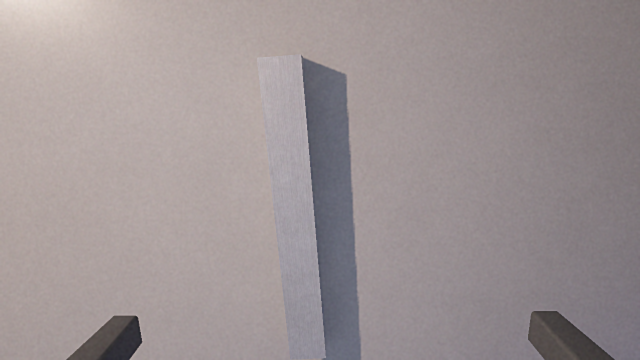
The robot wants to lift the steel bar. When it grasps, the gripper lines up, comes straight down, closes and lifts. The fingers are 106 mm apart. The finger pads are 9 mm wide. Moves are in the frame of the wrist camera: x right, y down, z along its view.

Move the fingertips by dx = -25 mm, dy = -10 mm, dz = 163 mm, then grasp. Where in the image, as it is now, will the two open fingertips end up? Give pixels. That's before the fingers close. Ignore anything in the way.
[218, 222] and [363, 220]

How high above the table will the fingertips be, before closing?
15 mm

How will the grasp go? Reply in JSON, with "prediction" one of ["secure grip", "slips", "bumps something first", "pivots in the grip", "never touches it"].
{"prediction": "secure grip"}

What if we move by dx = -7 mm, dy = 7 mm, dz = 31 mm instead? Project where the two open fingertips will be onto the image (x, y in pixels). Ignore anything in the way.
[165, 313] and [458, 310]

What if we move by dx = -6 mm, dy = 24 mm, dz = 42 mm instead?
[178, 344] and [448, 342]

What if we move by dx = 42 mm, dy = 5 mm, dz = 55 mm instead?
[302, 287] and [551, 284]

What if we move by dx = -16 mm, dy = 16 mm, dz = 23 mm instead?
[125, 349] and [439, 347]
